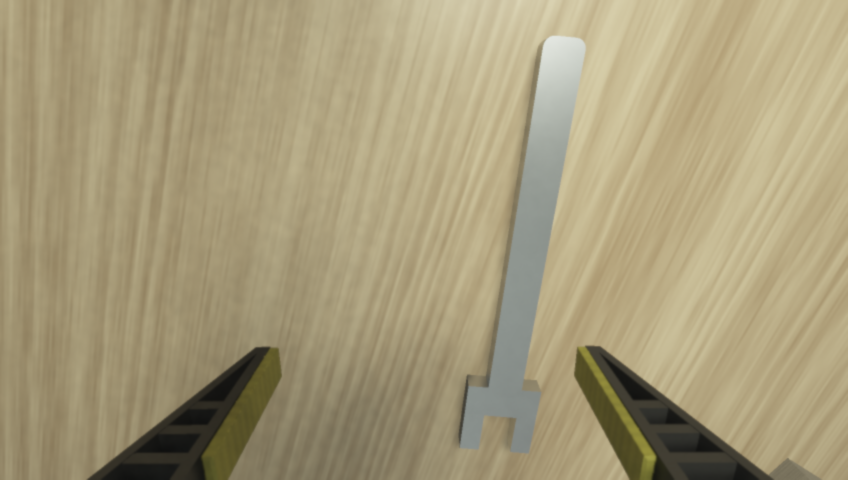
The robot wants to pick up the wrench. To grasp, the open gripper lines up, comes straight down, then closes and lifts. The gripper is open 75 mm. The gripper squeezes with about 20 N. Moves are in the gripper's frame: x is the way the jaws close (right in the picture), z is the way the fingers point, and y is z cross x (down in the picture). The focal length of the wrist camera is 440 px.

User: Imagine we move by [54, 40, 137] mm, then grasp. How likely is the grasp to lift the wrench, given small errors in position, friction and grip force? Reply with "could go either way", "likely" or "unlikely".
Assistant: likely
